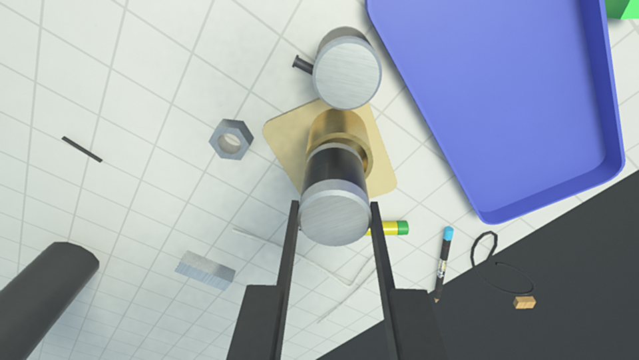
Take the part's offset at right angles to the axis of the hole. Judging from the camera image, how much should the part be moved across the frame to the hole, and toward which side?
4 mm toward the right

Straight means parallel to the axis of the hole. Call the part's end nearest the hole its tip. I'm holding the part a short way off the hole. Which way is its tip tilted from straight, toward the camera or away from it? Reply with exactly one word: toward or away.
away
